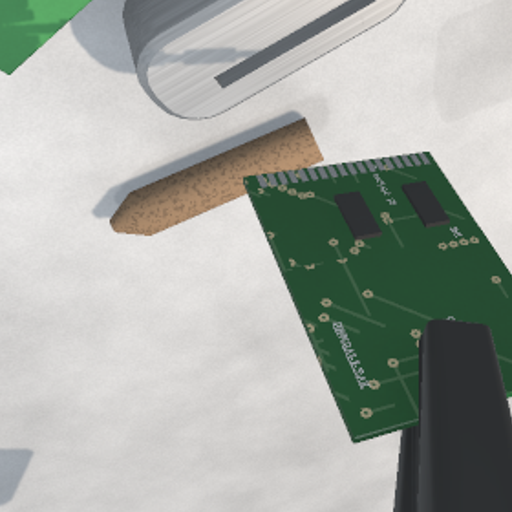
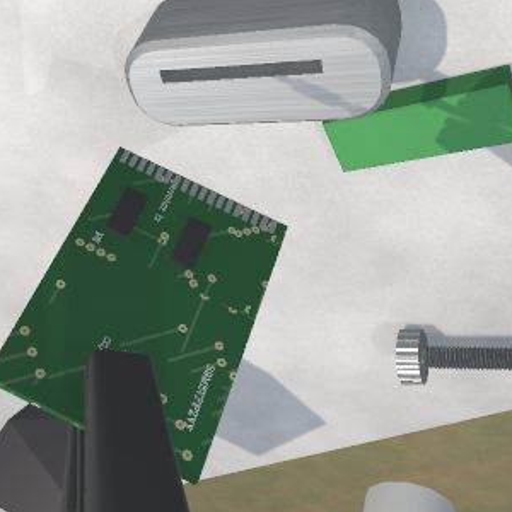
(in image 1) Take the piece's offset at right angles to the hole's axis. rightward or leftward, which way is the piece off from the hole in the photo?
leftward
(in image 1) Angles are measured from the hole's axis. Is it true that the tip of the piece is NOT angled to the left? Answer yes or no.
no
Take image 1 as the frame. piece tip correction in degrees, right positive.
3
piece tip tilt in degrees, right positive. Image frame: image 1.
-3
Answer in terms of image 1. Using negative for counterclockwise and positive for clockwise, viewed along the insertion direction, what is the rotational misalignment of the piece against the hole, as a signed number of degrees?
+33°
